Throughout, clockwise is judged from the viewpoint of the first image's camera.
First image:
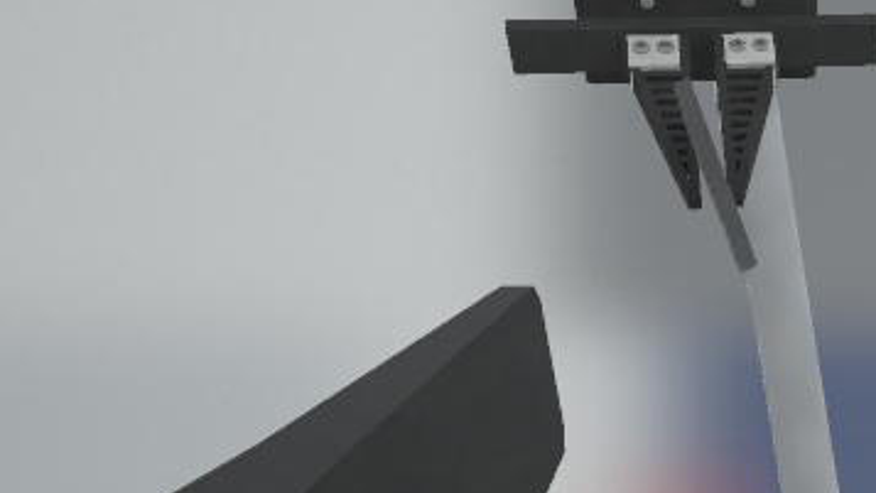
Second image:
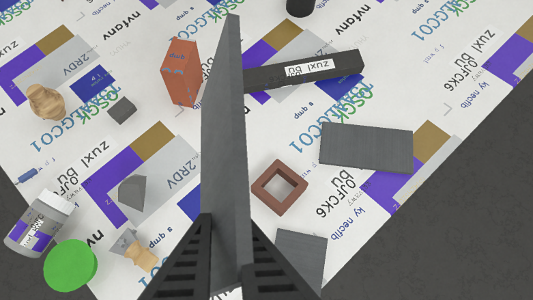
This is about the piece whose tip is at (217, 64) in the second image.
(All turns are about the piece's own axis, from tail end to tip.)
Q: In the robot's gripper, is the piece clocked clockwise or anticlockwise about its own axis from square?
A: anticlockwise
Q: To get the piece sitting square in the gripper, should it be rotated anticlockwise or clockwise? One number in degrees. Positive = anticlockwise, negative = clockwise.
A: -16
